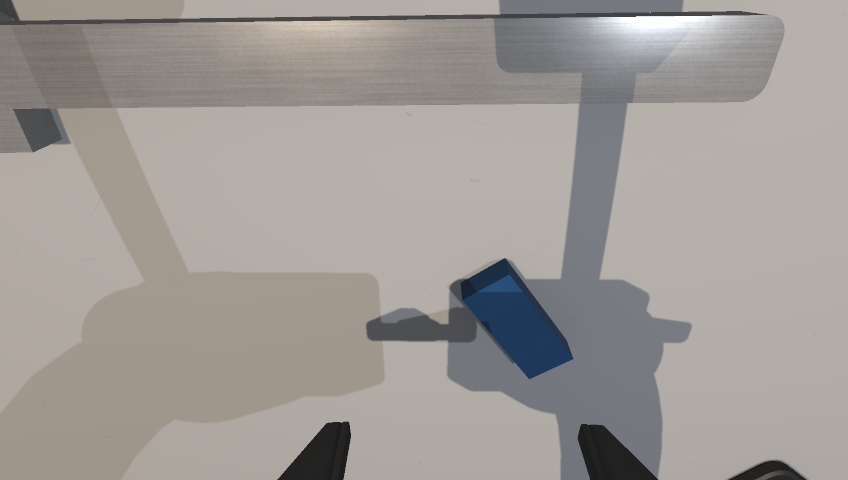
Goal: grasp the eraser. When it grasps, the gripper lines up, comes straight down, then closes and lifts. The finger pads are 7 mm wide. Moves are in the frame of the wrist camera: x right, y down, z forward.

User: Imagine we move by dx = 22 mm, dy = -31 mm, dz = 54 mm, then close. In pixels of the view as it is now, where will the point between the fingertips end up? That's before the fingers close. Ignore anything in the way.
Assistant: (505, 302)

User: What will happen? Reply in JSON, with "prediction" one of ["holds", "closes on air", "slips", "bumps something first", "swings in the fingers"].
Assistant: {"prediction": "holds"}
